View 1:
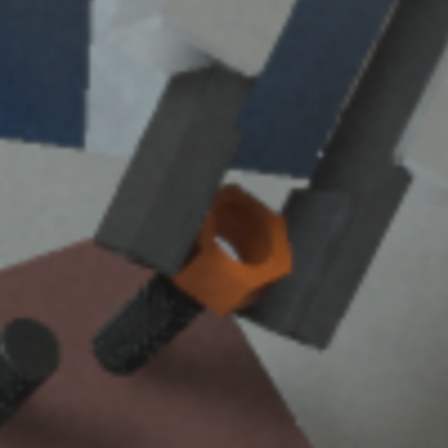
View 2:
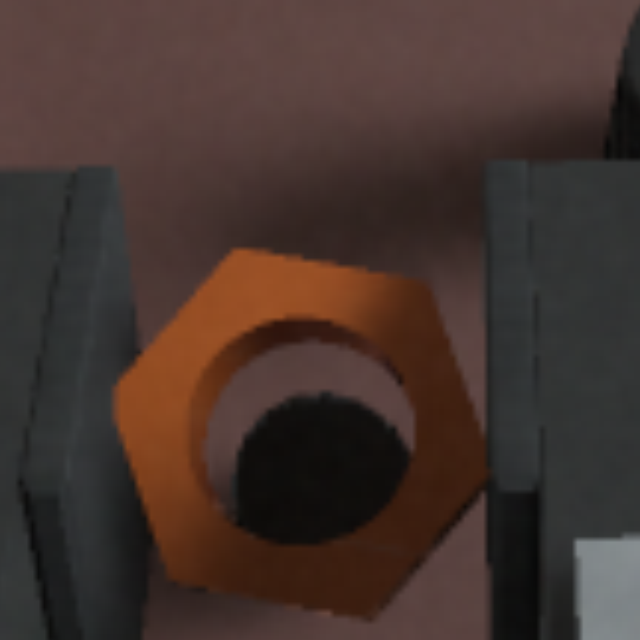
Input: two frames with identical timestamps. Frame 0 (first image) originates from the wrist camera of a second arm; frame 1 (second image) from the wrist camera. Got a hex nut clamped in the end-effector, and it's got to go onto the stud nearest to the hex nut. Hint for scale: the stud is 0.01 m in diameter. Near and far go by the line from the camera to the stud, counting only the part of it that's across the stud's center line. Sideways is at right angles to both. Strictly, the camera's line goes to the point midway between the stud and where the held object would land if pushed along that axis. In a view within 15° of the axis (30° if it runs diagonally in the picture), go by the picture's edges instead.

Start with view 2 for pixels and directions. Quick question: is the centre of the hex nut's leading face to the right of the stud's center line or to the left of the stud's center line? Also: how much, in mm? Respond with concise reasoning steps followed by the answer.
Leading end at (312, 448), stud at (321, 482)
Gap along the axis ≈ 7.8 mm
Pushed straight on, it lands at (321, 467)
Its miss has a component of 0.0 px to the left
Scale that way ≈ 18.88 px/mm
Offset = 0.0 / 18.88 = 0.0 mm
=> 0.0 mm
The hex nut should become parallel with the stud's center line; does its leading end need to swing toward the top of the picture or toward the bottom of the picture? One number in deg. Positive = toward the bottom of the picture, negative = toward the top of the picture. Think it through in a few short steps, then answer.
Leading end at (312, 448)
10 mm back along its center line: (297, 427)
If it were straight, that would be at (297, 419)
The difference has a component of 8.2 px toward the bottom of the picture
At about 21.45 px/mm, that's 8.2 / 21.45 = 0.4 mm
Its tail end leans asin(0.4 / 10) = 2° that way, so its leading end points toward the top of the picture
=> +2
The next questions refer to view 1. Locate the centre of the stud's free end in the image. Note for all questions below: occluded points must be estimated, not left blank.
(187, 284)
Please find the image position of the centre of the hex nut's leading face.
(212, 264)
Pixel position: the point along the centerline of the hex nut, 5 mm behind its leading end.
(230, 246)
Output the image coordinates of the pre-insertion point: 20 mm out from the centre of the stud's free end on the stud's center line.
(257, 218)
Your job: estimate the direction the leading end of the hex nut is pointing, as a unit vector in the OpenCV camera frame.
[-0.45, 0.37, 0.81]
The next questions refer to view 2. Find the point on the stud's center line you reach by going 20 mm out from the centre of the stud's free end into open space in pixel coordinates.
(294, 430)
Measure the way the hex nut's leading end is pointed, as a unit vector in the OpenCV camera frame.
[0.03, 0.22, 0.97]
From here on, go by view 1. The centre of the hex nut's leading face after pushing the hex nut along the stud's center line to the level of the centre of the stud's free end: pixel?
(186, 288)
